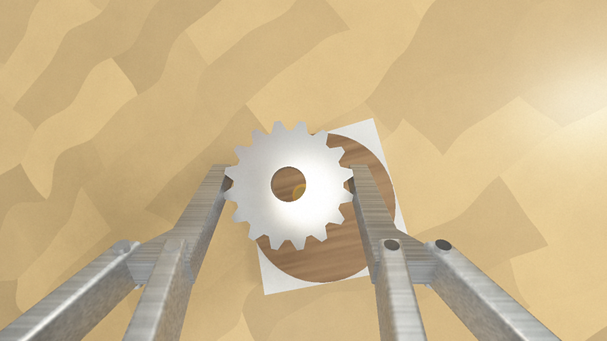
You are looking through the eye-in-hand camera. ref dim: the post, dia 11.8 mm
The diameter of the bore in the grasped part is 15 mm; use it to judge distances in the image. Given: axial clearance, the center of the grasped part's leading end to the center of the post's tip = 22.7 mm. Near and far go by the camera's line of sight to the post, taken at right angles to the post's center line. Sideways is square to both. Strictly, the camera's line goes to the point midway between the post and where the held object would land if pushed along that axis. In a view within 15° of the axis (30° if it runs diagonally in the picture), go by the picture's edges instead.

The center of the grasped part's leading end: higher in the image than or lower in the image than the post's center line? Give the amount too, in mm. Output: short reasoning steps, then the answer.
Leading end at (289, 185), post at (302, 194)
Gap along the axis ≈ 22.7 mm
Pushed straight on, it lands at (302, 192)
Its miss has a component of 2.1 px toward the top of the picture
Scale that way ≈ 1.92 px/mm
Offset = 2.1 / 1.92 = 1.1 mm
Final answer: higher, 1.1 mm

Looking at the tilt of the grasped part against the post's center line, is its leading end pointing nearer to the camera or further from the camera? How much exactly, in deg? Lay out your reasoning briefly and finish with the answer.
Leading end at (289, 185)
10 mm back along its center line: (288, 184)
If it were straight, that would be at (282, 180)
The difference has a component of 6.6 px nearer to the camera
At about 2.23 px/mm, that's 6.6 / 2.23 = 3.0 mm
Its tail end leans asin(3.0 / 10) = 17° that way, so its leading end points further from the camera
Final answer: further, 17 deg

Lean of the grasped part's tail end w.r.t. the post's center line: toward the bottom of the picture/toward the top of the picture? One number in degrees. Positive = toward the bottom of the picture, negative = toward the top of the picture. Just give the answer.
0
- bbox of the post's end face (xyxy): [294, 187, 309, 201]
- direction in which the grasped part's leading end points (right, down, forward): [0.00, 0.08, 1.00]
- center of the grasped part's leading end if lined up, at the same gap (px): (288, 187)
